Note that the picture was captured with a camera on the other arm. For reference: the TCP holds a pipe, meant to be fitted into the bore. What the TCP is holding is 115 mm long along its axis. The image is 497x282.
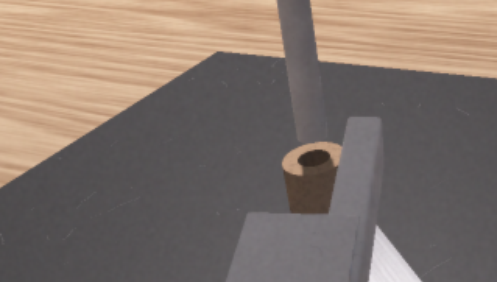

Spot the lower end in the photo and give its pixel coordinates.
(312, 135)
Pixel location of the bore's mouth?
(313, 158)
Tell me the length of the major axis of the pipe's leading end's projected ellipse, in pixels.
31
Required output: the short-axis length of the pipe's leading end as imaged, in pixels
14
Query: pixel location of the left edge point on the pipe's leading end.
(297, 138)
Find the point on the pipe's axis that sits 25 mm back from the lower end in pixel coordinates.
(304, 76)
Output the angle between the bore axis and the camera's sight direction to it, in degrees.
61
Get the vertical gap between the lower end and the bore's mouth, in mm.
9.1
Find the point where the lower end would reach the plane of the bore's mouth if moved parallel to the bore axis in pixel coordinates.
(316, 156)
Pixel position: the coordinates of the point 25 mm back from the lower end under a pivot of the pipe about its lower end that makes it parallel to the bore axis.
(303, 76)
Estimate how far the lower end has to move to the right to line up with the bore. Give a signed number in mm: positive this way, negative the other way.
-0.9
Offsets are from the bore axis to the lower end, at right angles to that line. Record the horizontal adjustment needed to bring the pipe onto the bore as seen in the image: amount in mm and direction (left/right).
0.9 mm left
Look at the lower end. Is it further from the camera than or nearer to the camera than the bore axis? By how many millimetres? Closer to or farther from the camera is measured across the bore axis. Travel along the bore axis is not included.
0.9 mm further
